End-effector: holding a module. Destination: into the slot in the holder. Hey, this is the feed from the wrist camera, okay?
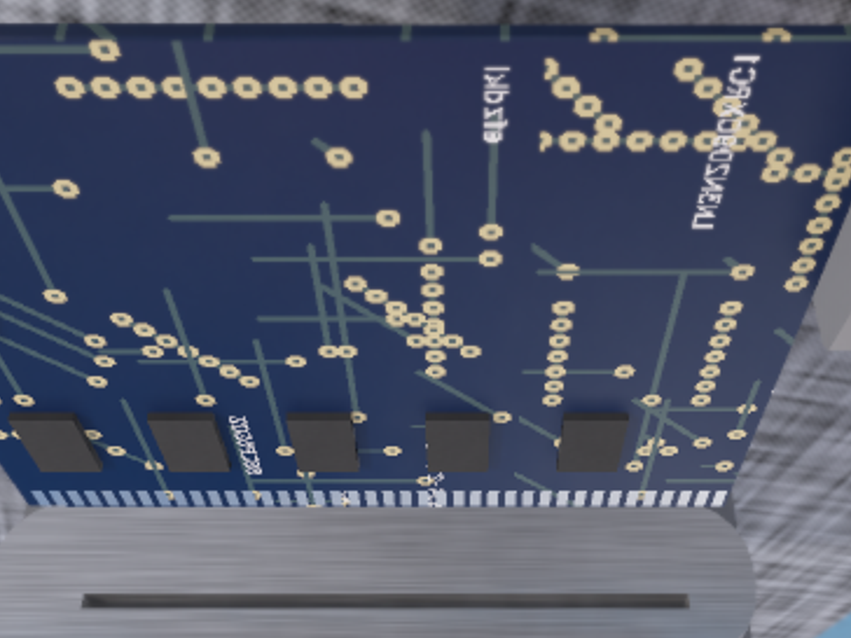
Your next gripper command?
Shift the module 0.8 mm left and 2.2 mm to the near side. Then slide it straight in.
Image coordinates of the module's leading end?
(377, 501)
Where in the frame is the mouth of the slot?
(385, 601)
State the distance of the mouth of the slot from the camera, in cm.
15.5 cm
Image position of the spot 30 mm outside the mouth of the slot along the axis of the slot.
(369, 494)
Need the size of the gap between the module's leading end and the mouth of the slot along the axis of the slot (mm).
24.1 mm
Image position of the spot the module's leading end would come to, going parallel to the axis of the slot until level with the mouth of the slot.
(389, 585)
